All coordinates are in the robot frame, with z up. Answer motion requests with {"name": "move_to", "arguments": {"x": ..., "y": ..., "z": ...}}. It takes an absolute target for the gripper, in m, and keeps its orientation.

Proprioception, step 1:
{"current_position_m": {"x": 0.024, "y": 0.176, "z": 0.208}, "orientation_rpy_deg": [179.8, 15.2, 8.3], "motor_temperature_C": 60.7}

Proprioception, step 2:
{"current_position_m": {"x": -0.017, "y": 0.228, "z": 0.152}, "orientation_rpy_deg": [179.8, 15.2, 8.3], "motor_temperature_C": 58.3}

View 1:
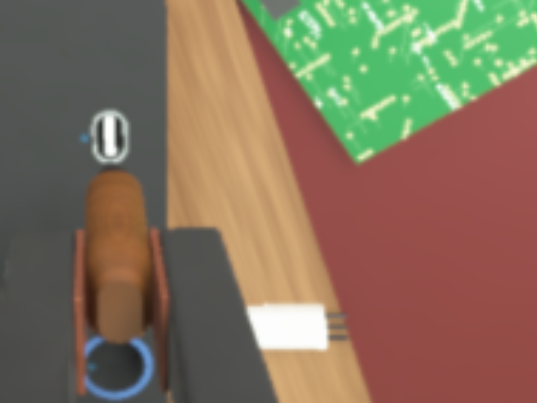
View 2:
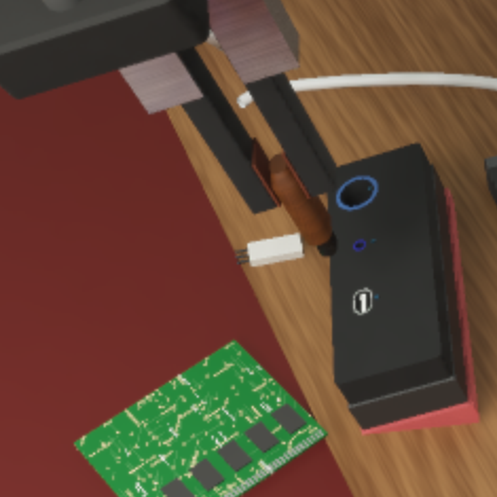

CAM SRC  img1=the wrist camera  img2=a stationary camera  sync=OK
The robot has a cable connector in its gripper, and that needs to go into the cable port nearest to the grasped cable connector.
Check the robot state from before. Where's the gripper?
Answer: {"x": -0.017, "y": 0.228, "z": 0.152}
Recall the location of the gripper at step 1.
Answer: {"x": 0.024, "y": 0.176, "z": 0.208}
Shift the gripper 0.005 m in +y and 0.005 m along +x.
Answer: {"name": "move_to", "arguments": {"x": -0.012, "y": 0.233, "z": 0.152}}
